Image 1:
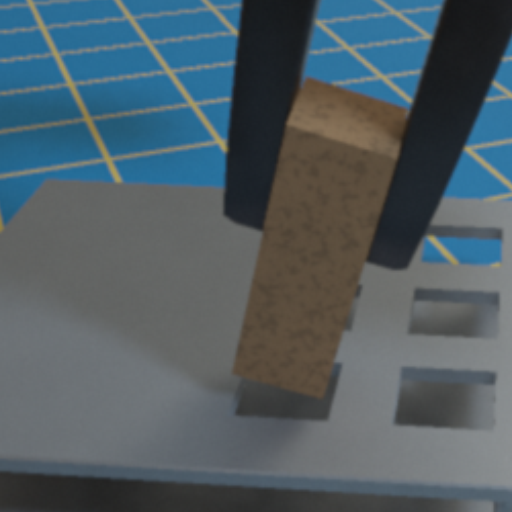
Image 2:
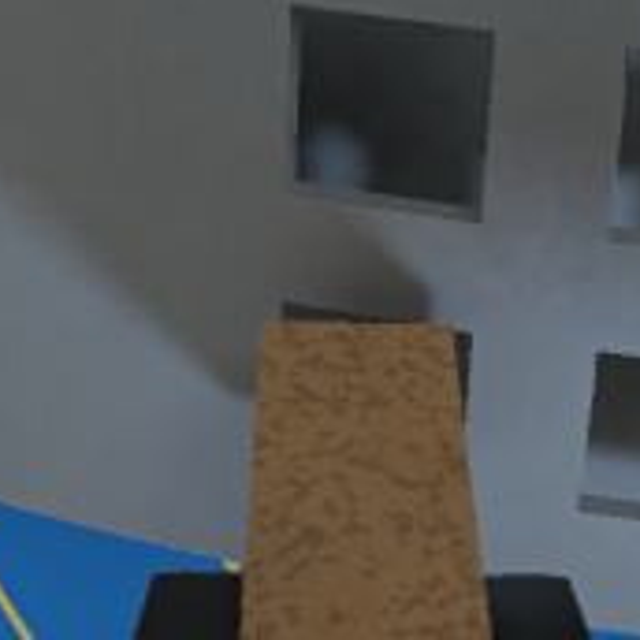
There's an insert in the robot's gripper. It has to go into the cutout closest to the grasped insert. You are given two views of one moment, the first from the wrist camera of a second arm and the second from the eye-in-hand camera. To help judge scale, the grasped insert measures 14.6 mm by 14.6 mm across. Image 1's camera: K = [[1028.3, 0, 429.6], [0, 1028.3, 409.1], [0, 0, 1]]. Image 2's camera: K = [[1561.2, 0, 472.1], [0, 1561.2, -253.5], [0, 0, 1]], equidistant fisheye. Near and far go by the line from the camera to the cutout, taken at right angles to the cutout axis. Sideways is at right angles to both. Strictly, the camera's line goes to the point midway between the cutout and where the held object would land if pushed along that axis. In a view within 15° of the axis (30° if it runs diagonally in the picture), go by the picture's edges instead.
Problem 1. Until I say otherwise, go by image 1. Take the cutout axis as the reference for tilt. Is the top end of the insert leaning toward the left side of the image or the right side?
Right side
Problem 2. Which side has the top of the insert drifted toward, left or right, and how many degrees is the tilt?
Right, 14.8°
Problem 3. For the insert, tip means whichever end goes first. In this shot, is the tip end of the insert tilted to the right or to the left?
It's tilted to the left.
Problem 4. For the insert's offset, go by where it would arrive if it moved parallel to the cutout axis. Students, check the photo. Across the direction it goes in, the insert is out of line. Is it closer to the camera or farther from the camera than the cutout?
Farther
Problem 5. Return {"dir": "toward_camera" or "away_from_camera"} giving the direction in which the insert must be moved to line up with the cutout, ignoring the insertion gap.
{"dir": "toward_camera"}
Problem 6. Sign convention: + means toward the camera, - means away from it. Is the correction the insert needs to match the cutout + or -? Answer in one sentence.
The correction is +.
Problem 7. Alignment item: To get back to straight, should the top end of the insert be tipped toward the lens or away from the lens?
The top end should be tipped 8.4° away from the lens.
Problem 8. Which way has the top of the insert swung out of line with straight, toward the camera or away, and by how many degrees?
Toward the camera, 8.4°
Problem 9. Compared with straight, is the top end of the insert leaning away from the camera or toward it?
Toward
